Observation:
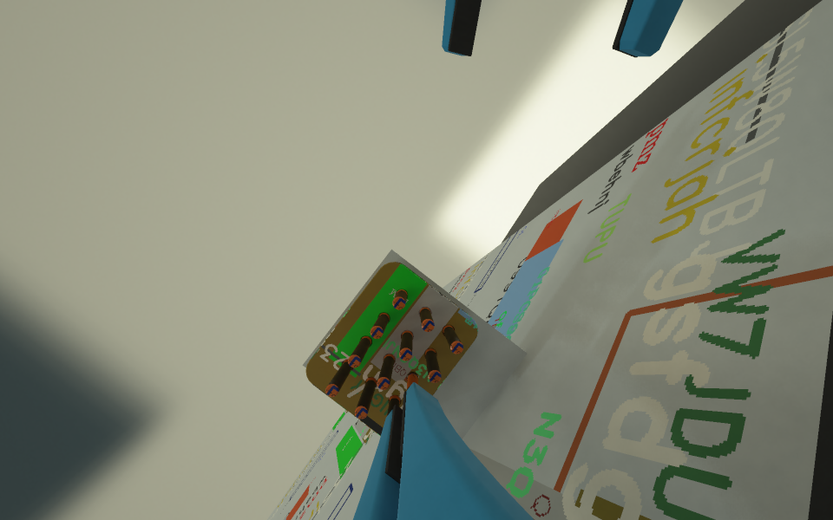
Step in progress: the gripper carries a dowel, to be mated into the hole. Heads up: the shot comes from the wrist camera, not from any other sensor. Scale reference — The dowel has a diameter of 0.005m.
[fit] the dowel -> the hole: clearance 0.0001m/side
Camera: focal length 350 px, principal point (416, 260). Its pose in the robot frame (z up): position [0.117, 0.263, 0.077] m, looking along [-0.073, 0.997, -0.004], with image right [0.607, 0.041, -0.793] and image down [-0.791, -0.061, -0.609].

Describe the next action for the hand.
It's lined up and straight, so slide it straight in.
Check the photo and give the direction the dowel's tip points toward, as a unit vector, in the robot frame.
[-0.08, 1.00, 0.00]
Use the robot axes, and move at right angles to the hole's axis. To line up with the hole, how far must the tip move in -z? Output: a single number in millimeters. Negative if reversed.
0
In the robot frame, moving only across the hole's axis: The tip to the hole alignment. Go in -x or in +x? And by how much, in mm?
0 mm
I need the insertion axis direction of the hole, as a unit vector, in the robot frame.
[-0.08, 1.00, 0.00]
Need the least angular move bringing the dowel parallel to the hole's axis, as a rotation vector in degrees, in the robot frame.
[0, 0, 0]
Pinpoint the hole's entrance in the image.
(412, 377)
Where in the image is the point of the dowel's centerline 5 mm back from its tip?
(412, 382)
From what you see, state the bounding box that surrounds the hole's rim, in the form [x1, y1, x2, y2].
[407, 372, 418, 383]
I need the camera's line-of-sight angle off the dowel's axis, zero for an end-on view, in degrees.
18 deg
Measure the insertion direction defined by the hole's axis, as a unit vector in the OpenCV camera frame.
[-0.01, 0.01, 1.00]
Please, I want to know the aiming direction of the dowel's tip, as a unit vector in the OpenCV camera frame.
[-0.01, 0.00, 1.00]
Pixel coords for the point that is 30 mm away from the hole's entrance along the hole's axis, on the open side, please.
(412, 403)
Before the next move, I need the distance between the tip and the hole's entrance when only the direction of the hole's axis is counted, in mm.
1 mm
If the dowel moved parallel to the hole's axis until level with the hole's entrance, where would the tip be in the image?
(412, 377)
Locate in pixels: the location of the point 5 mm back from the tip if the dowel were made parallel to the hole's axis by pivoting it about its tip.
(412, 382)
